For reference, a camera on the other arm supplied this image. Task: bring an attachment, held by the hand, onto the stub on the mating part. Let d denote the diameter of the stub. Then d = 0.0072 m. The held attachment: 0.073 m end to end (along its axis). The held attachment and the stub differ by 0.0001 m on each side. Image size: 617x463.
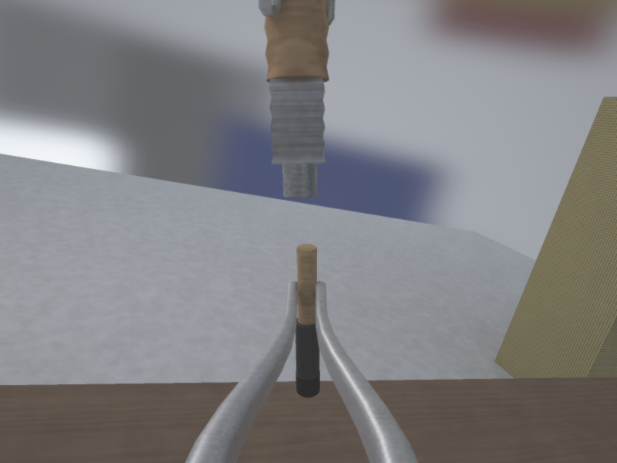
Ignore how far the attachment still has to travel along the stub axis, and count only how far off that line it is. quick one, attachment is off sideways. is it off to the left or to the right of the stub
to the left
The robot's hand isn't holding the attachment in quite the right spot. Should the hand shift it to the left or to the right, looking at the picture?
It should shift it to the right.
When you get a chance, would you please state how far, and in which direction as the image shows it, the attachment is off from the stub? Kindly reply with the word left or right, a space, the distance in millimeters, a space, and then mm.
left 1.9 mm
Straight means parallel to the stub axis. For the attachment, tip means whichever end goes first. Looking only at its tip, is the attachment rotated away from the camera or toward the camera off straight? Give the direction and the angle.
Toward the camera, 5°
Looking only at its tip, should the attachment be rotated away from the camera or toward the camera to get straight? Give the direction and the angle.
Away from the camera, 5°
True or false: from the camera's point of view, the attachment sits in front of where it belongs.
False
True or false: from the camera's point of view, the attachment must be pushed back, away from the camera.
False
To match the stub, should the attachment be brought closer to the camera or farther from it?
Closer
